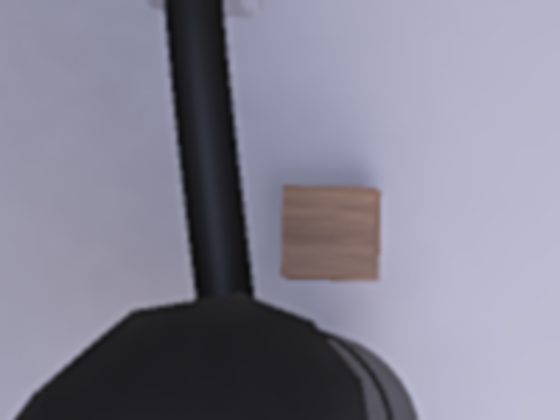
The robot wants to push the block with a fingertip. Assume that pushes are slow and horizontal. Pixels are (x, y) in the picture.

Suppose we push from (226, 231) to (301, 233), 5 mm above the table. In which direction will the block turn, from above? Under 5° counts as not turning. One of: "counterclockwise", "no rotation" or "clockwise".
no rotation
